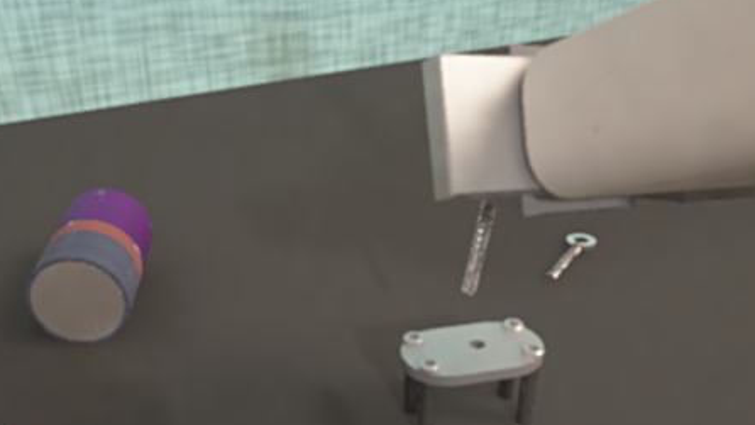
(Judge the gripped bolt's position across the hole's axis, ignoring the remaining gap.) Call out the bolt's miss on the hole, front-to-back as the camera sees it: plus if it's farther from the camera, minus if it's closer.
+5.2 mm

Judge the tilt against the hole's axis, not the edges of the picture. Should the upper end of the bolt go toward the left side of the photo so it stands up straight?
Yes

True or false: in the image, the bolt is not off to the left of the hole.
False

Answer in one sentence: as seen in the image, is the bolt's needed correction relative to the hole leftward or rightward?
Its needed correction is rightward.

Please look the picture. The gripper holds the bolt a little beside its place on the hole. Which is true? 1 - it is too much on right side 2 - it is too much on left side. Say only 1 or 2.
2
